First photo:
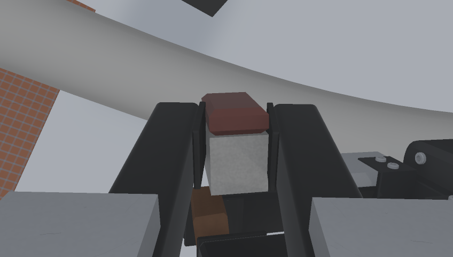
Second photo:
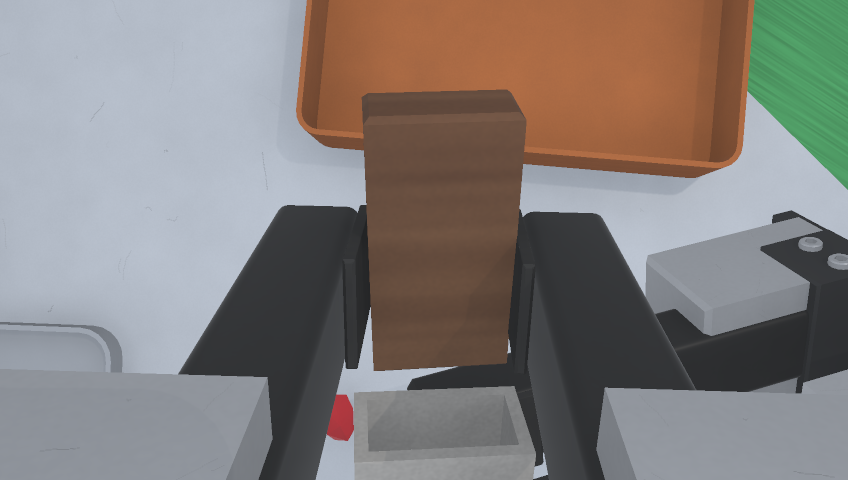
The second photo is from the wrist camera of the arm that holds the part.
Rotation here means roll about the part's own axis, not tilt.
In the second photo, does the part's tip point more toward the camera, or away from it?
Away
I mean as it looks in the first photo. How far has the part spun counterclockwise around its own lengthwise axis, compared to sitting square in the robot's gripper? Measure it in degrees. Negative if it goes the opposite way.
-7.0
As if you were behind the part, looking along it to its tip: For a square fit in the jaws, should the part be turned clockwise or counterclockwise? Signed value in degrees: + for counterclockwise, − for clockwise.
-7.0
